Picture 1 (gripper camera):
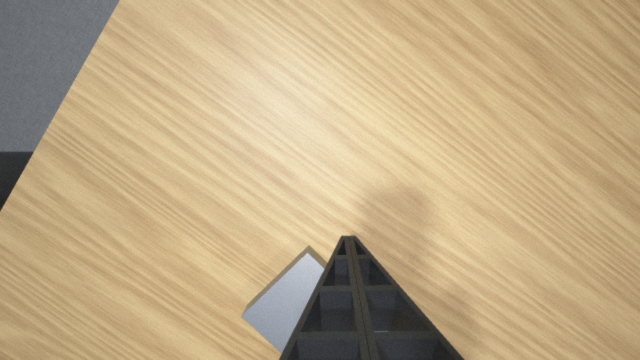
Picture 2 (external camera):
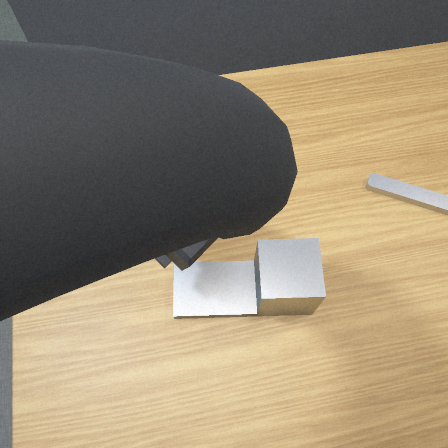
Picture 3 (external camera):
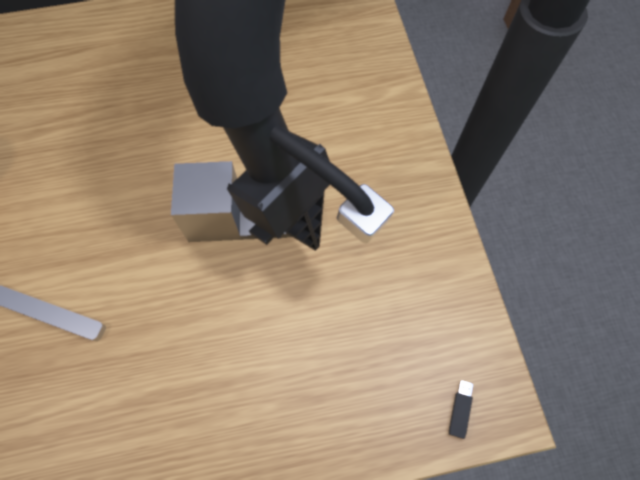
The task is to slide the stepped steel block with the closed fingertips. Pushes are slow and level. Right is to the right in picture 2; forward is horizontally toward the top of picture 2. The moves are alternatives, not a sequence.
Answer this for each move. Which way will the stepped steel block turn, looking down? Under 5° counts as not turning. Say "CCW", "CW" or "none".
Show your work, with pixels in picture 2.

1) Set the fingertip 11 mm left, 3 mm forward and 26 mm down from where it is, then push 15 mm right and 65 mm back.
Center of mass: [271, 281]
Path: [171, 242] to [182, 298]
Looking along the push, its line passes 93 mm right of the center of mass.
Pushing on the right turns it counterclockwise.
Answer: CCW

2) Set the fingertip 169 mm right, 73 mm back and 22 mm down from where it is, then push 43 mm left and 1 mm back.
Center of mass: [271, 281]
Path: [338, 307] to [297, 309]
Looking along the push, its line passes 25 mm left of the center of mass.
Pushing on the left turns it clockwise.
Answer: CW

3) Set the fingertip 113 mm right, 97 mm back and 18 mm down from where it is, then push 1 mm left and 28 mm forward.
Center of mass: [271, 281]
Path: [287, 330] to [285, 303]
Looking along the push, its line passes 15 mm right of the center of mass.
Pushing on the right turns it counterclockwise.
Answer: CCW

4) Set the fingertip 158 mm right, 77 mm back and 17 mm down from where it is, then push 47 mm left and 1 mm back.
Center of mass: [271, 281]
Path: [330, 310] to [285, 311]
Looking along the push, its line passes 29 mm left of the center of mass.
Pushing on the left turns it clockwise.
Answer: CW

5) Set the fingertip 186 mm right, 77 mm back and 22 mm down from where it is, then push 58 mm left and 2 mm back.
Center of mass: [271, 281]
Path: [355, 311] to [300, 313]
Looking along the push, its line passes 29 mm left of the center of mass.
Pushing on the left turns it clockwise.
Answer: CW
